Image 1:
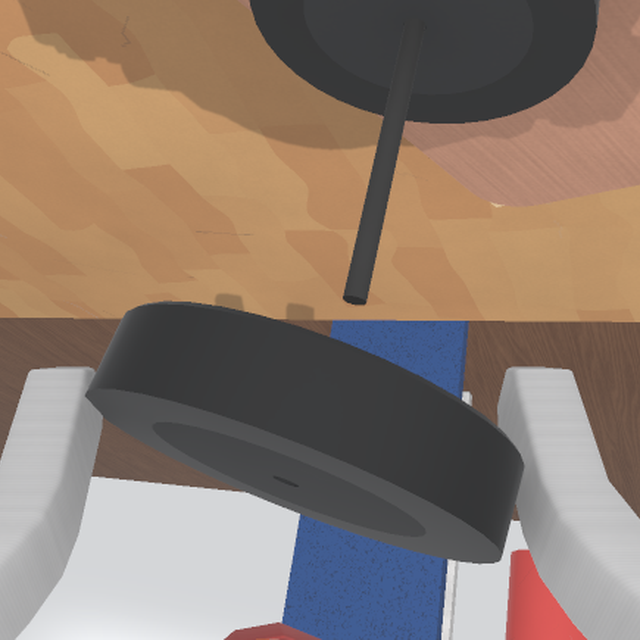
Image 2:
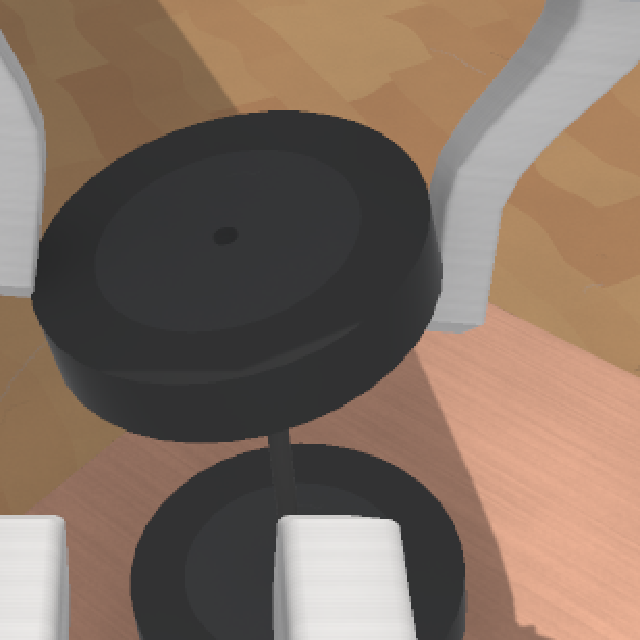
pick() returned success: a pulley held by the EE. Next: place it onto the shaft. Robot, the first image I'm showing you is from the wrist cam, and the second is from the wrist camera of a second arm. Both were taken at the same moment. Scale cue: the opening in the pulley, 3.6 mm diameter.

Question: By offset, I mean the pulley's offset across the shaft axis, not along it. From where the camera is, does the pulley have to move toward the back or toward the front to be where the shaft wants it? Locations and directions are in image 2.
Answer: back
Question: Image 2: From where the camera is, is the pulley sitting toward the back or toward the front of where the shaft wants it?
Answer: front
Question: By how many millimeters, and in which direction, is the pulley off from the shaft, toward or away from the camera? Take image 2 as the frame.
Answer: 1.6 mm toward the camera
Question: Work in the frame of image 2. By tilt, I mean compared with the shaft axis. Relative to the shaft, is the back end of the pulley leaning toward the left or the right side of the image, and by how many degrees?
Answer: Toward the left side, 7 degrees
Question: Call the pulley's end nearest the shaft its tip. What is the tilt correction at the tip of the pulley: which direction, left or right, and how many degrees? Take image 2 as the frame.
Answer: Left, 7°
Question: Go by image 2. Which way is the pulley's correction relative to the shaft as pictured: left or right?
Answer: Right
